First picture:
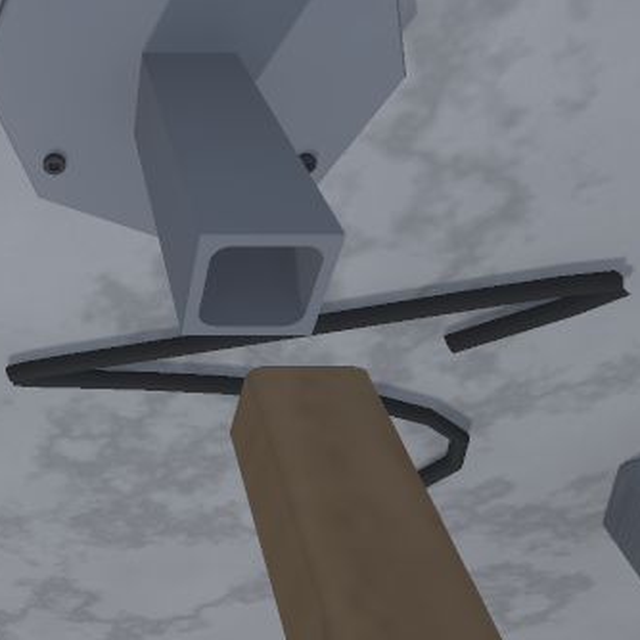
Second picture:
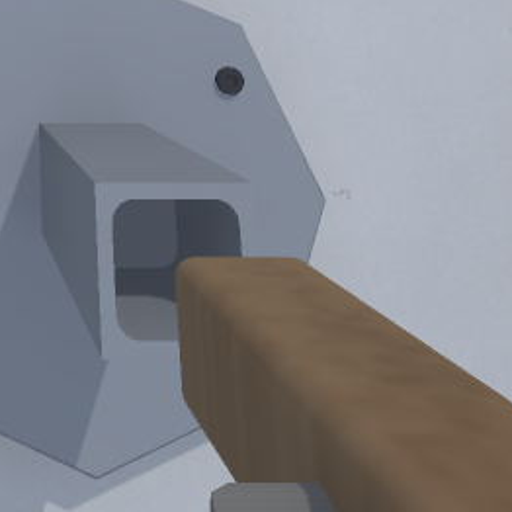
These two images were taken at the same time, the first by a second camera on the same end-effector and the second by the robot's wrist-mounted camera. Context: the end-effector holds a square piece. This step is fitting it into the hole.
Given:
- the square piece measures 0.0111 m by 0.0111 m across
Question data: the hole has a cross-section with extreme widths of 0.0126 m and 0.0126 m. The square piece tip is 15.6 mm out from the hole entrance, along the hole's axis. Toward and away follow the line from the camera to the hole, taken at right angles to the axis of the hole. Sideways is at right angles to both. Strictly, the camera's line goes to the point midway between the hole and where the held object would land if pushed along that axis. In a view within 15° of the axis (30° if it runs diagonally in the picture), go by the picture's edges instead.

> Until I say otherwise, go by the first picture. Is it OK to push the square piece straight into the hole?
No. Move the square piece 0.8 mm to the right and 0.8 mm further from the camera. Then guide it straight in.

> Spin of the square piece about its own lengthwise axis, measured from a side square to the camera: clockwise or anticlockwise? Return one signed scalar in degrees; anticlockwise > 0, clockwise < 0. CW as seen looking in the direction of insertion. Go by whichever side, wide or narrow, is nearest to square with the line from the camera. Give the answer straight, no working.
-24.8
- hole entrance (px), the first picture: x=259, y=288
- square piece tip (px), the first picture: x=294, y=402
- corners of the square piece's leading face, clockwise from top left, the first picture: x=247, y=363, x=370, y=363, x=338, y=437, x=226, y=437
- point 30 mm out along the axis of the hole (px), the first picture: x=367, y=564
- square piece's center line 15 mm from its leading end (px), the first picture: x=358, y=570
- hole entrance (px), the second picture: x=178, y=268
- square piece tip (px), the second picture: x=247, y=332
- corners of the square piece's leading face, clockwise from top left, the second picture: x=172, y=256, x=309, y=256, x=324, y=412, x=182, y=412
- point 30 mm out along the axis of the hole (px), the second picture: x=312, y=409
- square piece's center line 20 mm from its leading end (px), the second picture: x=374, y=464
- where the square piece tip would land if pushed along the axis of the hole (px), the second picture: x=189, y=273
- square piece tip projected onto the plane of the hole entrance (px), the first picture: x=250, y=285

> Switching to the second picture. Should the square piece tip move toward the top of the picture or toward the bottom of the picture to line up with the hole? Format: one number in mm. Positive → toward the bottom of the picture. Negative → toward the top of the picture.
-0.4

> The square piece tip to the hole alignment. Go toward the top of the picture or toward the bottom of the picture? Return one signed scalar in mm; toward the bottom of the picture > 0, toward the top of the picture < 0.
-0.4

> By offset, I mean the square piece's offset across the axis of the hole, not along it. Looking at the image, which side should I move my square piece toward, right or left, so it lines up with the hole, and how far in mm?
Left, 1.0 mm

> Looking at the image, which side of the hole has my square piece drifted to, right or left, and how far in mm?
Right, 1.0 mm
